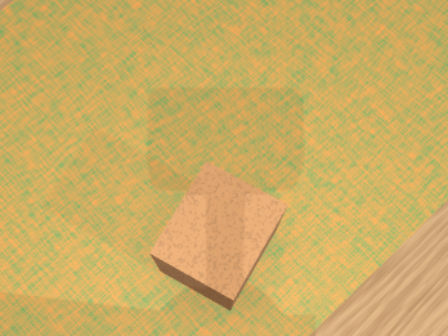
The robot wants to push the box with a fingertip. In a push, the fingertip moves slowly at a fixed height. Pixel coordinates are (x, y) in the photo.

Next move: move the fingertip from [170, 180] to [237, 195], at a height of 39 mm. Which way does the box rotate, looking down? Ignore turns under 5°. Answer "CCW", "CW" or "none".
CW
